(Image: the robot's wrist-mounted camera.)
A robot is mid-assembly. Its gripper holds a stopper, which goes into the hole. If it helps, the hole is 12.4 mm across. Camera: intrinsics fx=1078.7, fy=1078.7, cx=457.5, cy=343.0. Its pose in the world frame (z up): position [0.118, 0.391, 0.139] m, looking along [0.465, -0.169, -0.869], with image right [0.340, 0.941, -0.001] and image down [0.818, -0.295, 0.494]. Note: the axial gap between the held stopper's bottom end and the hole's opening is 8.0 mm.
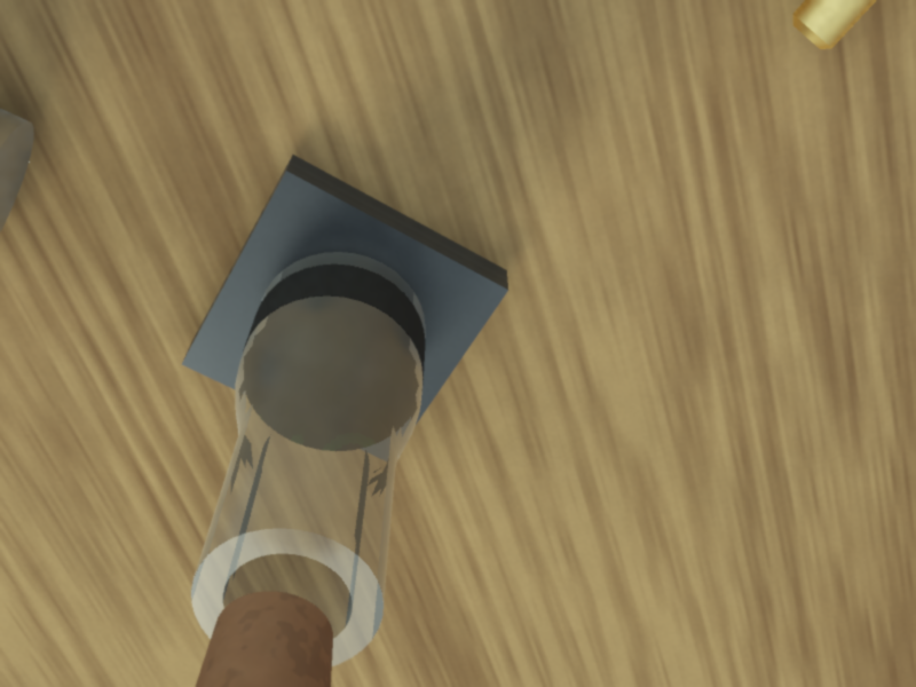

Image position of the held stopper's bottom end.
(274, 635)

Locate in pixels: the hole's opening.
(287, 603)

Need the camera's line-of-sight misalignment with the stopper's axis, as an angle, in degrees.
46°

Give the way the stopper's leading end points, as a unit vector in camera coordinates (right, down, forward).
[-0.01, -0.50, 0.86]

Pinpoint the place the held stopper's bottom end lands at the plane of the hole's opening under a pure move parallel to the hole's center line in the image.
(286, 573)

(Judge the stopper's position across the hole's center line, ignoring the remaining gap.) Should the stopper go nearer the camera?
No

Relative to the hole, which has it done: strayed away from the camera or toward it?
toward

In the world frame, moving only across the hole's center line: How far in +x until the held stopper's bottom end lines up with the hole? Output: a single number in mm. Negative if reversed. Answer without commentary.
3.5

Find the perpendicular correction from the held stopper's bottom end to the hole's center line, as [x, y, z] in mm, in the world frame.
[3.5, -1.5, 0.0]

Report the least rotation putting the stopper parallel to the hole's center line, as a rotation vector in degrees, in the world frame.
[0, -1, 0]

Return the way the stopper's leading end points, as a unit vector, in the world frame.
[-0.01, -0.01, -1.00]
